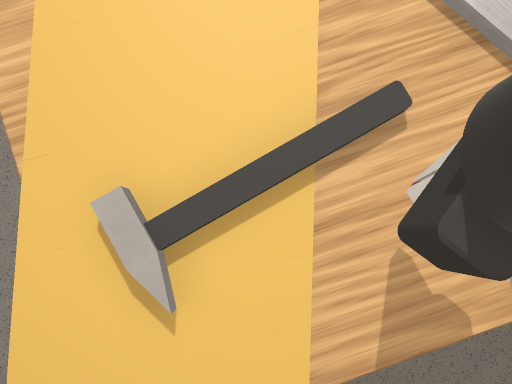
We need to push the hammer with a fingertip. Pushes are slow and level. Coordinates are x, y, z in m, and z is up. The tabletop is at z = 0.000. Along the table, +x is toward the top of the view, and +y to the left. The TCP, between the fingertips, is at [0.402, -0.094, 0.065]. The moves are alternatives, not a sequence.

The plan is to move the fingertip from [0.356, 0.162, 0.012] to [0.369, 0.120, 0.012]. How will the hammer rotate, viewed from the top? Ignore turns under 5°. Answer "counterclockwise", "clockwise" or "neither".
neither

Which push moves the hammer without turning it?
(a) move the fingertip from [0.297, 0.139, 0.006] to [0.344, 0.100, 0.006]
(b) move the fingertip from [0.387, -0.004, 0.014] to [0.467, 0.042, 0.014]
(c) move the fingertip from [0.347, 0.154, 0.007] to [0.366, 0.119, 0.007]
(c)

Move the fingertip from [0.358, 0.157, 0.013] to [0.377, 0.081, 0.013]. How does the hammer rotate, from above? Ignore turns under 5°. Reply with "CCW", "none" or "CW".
none

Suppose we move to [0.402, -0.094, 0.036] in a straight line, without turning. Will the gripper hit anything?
No

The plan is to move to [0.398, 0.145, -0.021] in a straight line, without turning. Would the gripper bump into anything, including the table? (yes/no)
yes

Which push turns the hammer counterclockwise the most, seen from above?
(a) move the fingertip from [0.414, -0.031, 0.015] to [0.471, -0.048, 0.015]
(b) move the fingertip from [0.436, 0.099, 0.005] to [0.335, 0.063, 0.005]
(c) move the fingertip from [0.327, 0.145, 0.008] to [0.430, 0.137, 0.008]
(a)
